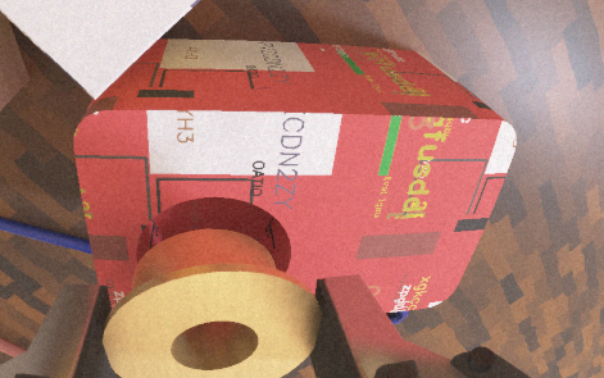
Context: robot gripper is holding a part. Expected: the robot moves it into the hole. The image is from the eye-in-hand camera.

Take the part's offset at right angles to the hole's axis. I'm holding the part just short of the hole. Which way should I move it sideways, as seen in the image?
Right.
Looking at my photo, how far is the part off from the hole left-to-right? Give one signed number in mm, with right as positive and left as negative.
-2 mm
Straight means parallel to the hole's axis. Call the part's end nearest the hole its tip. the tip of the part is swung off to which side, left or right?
left
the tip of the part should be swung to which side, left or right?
right
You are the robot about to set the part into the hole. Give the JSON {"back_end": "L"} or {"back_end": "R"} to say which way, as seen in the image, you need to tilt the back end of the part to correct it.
{"back_end": "L"}
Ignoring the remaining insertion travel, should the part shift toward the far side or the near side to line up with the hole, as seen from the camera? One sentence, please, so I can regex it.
It should shift toward the near side.
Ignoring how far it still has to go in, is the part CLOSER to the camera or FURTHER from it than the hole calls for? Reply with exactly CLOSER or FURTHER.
FURTHER
